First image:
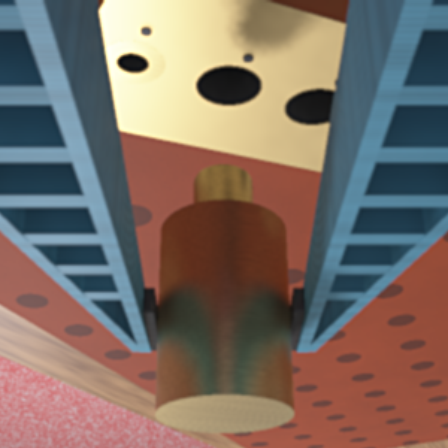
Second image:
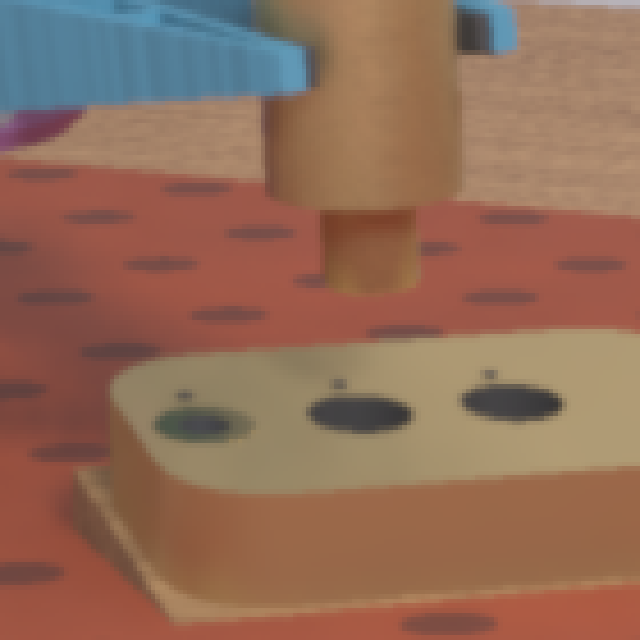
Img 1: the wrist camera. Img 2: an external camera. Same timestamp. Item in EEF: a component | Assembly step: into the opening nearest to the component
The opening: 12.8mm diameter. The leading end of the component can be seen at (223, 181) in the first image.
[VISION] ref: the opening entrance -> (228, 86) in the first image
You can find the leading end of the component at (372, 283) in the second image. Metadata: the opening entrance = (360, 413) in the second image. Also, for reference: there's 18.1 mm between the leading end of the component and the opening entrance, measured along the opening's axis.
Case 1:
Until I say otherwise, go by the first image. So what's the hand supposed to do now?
Tilt the component's rear end 7 degrees away from the camera, pivoting on its leading end. Move the component 0.1 cm right and 0.3 cm toward the camera. Then slide it straight in.
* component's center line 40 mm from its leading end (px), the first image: (224, 381)
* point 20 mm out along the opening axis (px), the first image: (229, 182)
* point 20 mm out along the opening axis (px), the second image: (362, 257)
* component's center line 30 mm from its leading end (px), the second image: (356, 33)
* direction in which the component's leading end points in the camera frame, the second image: [-0.02, 0.93, 0.36]
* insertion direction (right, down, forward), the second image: [-0.11, 0.89, 0.44]
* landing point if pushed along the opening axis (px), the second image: (370, 424)
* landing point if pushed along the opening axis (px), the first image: (223, 97)
